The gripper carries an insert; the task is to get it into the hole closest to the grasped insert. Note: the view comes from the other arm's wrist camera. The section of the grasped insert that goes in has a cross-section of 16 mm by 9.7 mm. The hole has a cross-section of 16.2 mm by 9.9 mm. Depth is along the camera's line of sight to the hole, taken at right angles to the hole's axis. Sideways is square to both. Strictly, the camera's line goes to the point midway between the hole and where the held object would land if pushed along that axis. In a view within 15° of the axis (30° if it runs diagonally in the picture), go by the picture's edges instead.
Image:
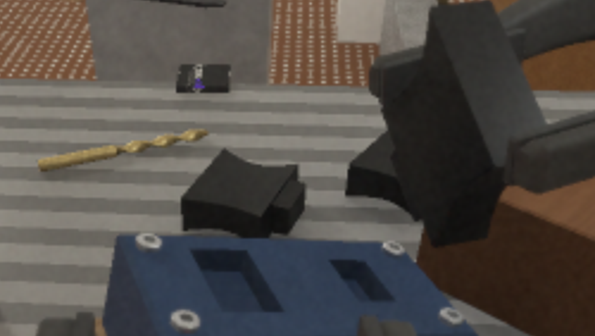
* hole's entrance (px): (361, 280)
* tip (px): (422, 187)
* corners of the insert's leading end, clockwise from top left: (390, 160), (430, 154), (454, 215), (413, 221)
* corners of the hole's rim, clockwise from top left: (328, 259), (364, 260), (396, 301), (359, 301)
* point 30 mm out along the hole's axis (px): (414, 157)
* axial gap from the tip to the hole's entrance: 23.2 mm
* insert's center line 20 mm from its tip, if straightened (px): (464, 94)
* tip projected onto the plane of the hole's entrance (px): (381, 278)
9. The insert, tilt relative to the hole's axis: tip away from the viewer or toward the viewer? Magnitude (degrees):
30° away
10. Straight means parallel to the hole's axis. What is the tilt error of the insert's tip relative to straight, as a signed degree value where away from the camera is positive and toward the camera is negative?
+30°
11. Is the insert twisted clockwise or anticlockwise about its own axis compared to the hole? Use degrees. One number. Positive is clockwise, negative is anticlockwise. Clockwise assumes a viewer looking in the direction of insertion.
-1
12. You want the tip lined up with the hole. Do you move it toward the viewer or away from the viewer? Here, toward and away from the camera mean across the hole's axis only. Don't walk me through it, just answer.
toward
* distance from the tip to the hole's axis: 5.7 mm
